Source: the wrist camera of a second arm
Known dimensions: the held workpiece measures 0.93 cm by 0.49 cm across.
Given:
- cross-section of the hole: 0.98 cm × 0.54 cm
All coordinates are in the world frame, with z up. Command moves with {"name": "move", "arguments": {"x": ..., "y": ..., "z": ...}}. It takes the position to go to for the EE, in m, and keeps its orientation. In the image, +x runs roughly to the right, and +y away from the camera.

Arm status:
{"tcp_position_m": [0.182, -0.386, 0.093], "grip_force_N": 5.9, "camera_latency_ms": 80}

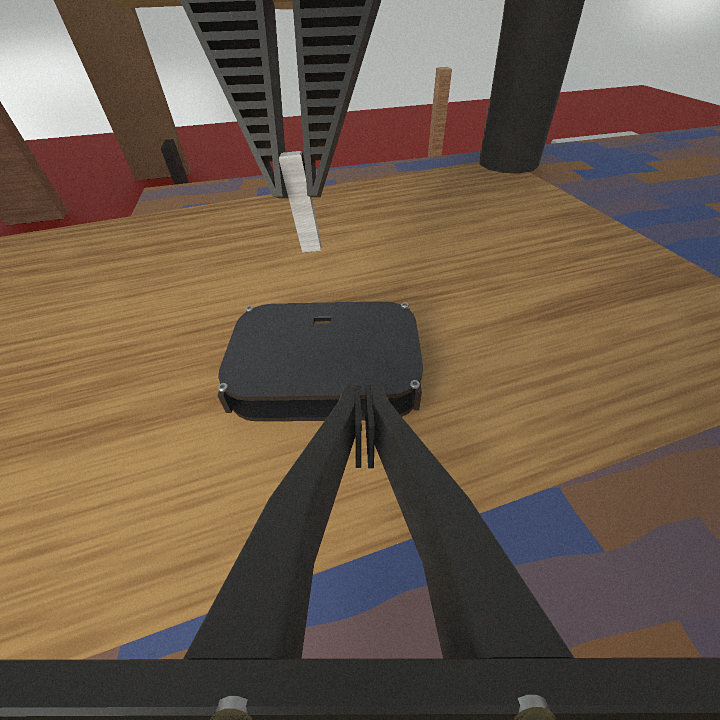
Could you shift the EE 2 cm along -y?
{"name": "move", "arguments": {"x": 0.182, "y": -0.406, "z": 0.093}}
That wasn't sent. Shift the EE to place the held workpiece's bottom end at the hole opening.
{"name": "move", "arguments": {"x": 0.182, "y": -0.387, "z": 0.049}}
